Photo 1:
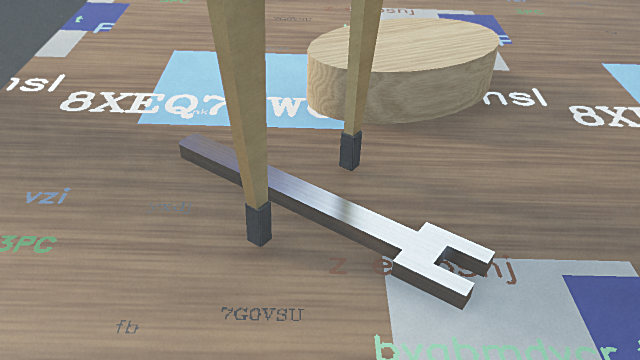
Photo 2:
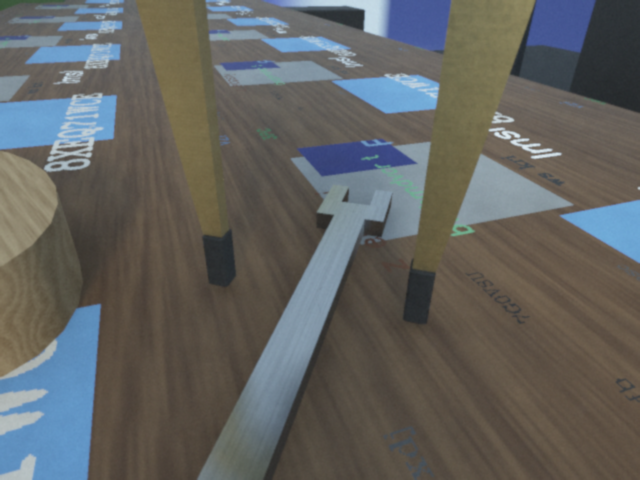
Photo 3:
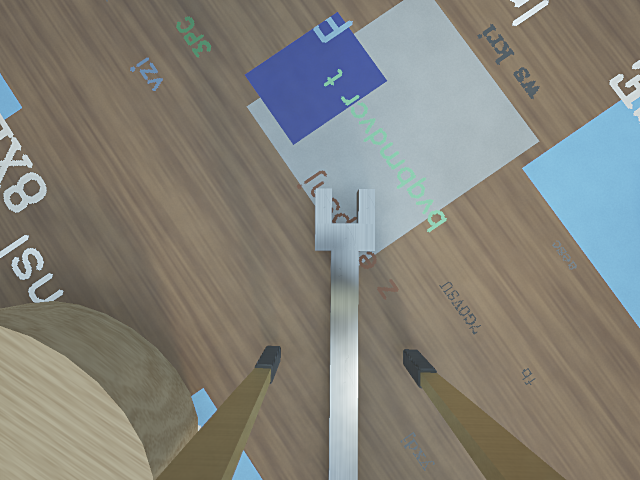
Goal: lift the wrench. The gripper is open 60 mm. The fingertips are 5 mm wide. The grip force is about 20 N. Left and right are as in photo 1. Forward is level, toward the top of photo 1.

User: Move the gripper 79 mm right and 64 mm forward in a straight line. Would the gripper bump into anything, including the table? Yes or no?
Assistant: Yes
